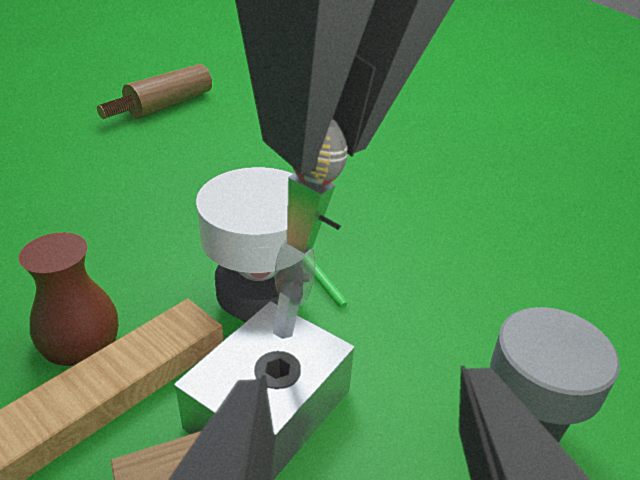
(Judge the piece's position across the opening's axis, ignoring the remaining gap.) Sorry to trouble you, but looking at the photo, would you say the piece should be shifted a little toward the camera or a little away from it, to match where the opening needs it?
toward

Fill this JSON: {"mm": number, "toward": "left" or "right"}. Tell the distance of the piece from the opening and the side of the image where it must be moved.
{"mm": 2.0, "toward": "left"}

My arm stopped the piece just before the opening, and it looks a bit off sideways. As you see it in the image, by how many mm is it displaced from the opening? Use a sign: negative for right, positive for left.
-2.0 mm

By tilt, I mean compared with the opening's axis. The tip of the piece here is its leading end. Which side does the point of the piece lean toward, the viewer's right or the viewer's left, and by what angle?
The viewer's left, 7°
